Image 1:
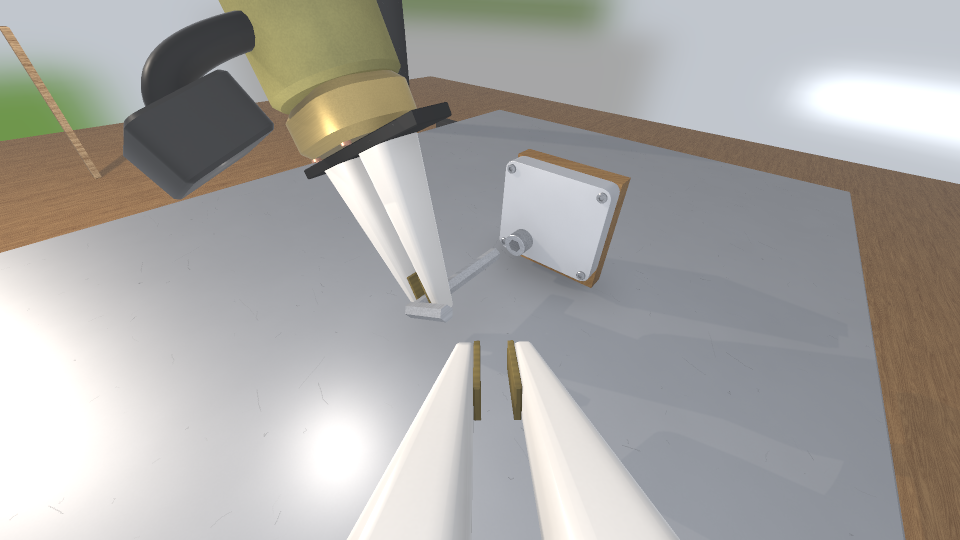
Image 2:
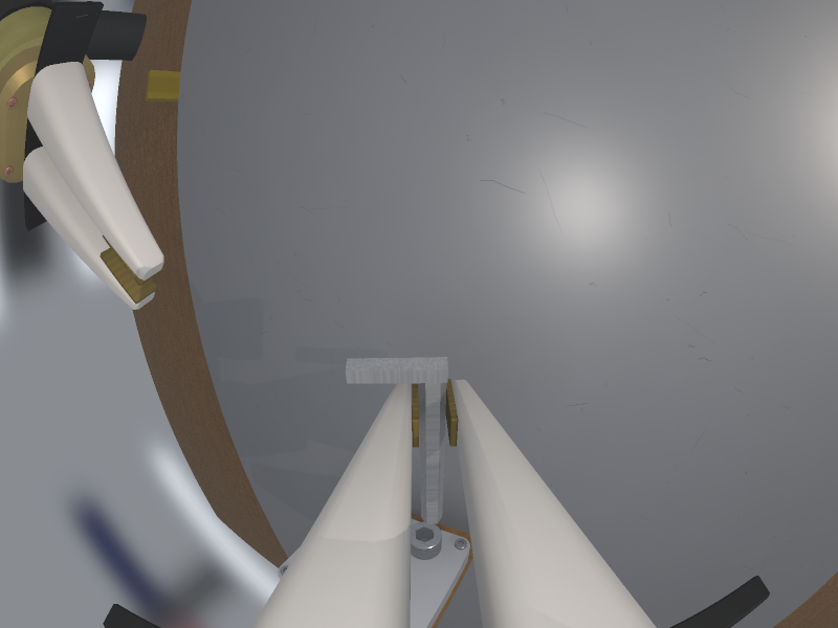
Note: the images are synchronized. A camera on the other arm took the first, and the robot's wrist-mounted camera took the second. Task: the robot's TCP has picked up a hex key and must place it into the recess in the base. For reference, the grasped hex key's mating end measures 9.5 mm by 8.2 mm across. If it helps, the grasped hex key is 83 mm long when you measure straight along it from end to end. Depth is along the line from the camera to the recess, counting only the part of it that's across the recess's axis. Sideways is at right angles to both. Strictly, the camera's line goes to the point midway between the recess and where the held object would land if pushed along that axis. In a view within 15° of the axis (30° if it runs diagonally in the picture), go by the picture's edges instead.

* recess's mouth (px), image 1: [514, 245]
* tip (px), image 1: [495, 253]
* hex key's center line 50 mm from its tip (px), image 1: [449, 286]
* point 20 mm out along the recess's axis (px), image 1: [498, 257]
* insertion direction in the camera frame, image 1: [0.62, -0.45, 0.64]
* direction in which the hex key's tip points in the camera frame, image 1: [0.62, -0.45, 0.64]
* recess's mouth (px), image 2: [424, 534]
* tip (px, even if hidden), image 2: [431, 517]
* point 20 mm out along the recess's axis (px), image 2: [424, 511]
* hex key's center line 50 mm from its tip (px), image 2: [432, 438]
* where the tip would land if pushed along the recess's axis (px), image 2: [431, 538]
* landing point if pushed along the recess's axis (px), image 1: [509, 242]

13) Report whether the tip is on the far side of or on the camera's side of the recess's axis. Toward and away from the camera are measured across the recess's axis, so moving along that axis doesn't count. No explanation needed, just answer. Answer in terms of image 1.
far side

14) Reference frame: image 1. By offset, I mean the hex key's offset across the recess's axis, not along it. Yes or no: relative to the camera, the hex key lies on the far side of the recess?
Yes

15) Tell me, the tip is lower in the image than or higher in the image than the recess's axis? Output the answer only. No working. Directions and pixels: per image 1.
higher

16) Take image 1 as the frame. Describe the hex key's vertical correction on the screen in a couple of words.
Move it down

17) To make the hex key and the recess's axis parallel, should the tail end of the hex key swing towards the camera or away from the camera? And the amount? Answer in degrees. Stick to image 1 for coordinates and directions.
0 degrees
